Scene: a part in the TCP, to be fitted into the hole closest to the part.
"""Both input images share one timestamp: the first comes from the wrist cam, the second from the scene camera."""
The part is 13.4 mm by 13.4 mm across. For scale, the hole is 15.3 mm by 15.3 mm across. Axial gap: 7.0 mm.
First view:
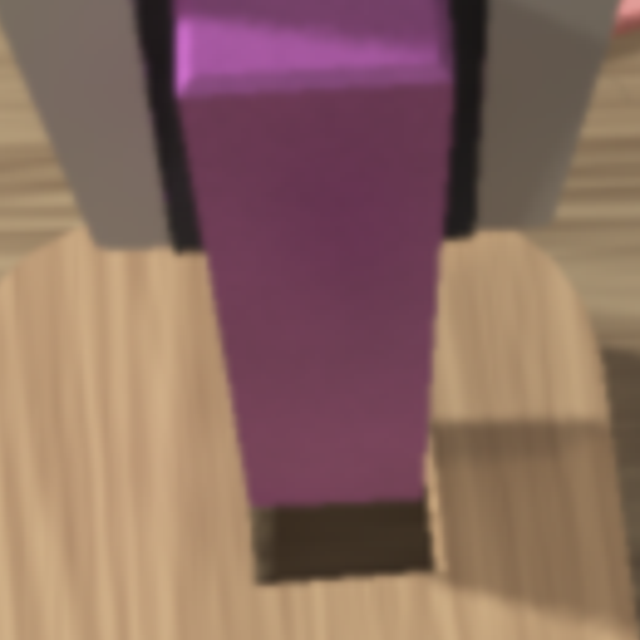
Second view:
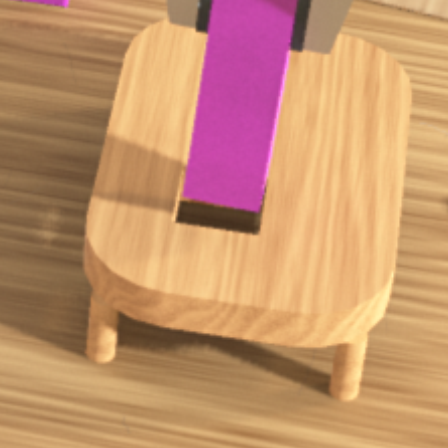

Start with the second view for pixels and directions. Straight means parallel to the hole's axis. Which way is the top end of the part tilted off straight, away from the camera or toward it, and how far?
Toward the camera, 2 degrees
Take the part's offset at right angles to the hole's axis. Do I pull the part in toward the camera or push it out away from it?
Push it out away from the camera, 2.9 mm.
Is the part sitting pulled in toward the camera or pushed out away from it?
Pulled in toward the camera, 2.9 mm.
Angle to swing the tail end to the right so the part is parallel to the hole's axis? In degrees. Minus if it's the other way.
-2
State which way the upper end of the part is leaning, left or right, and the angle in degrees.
Right, 2 degrees
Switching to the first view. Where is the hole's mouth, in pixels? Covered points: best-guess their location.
(342, 488)
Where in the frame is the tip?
(332, 425)
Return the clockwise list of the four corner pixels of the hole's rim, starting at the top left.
(241, 407), (426, 393), (445, 571), (254, 586)
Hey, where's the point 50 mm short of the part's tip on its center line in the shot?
(314, 69)
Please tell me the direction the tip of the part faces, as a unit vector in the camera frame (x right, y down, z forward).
[0.04, 0.33, 0.94]
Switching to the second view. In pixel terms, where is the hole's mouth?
(220, 200)
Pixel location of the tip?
(226, 181)
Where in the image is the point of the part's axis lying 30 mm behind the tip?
(248, 50)
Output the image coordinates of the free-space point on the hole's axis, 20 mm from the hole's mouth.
(231, 112)
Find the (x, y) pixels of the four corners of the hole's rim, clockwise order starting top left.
(182, 166), (268, 179), (259, 235), (171, 222)
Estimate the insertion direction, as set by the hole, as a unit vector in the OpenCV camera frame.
[-0.07, 0.80, 0.59]
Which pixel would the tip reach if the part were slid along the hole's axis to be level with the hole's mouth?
(222, 211)
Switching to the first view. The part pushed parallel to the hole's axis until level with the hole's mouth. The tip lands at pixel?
(331, 455)
